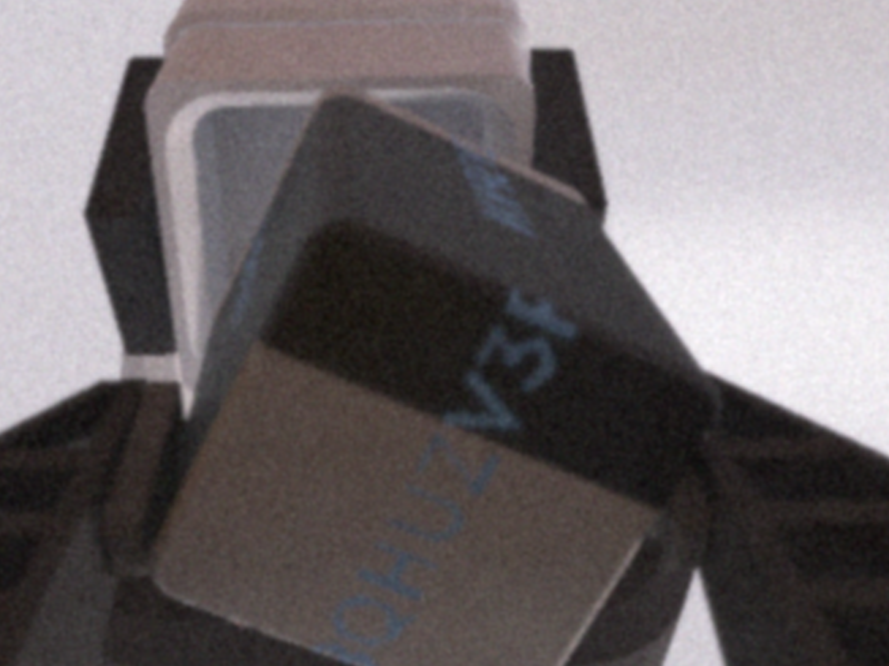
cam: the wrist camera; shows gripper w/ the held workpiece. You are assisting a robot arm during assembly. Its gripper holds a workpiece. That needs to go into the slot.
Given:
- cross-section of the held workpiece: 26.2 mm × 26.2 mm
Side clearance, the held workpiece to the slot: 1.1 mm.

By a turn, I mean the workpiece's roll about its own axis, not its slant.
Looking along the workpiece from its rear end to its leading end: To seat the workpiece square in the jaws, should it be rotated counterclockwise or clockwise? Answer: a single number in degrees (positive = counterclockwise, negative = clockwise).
27

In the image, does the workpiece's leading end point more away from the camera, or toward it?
Away

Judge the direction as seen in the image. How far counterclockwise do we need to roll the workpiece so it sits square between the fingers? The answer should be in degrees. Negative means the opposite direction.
27
